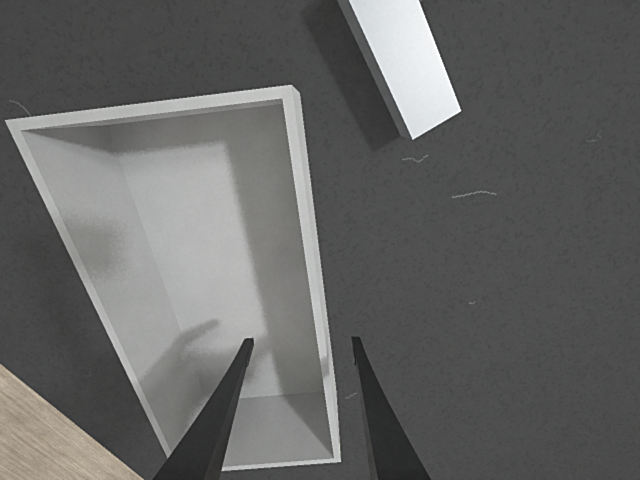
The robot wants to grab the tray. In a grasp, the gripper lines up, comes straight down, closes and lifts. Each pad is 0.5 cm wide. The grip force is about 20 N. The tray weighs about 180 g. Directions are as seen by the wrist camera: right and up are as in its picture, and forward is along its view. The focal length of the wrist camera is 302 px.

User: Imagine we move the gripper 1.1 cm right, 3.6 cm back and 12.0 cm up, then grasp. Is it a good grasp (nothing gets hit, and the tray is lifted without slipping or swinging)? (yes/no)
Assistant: no
